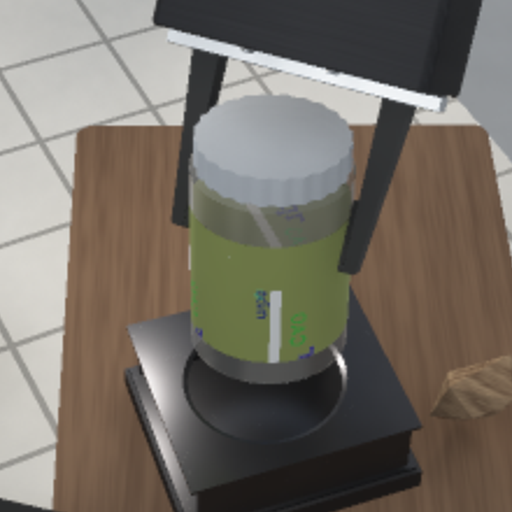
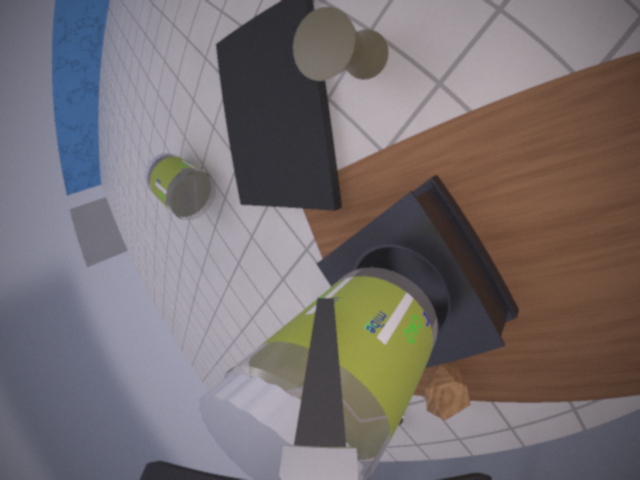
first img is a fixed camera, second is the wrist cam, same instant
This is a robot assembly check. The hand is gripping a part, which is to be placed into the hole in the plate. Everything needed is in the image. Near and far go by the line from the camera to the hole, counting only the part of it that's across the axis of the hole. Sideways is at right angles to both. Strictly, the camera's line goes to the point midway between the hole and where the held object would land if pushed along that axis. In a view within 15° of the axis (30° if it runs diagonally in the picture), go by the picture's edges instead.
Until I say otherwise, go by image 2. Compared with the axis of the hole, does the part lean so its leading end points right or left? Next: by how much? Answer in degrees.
Left, 5.8°
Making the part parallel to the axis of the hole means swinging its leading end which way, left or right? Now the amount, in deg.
Right, 5.8°
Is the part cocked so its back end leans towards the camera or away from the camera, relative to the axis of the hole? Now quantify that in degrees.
Towards, 8.0°
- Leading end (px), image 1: (269, 336)
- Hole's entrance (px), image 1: (265, 378)
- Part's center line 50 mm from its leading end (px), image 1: (271, 237)
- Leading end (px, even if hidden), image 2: (381, 320)
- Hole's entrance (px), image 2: (397, 297)
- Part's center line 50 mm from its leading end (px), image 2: (335, 380)
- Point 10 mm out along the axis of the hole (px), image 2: (389, 306)
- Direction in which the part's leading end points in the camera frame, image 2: [0.52, -0.30, 0.80]
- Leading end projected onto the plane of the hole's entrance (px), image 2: (401, 299)
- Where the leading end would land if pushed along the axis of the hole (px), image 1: (268, 373)
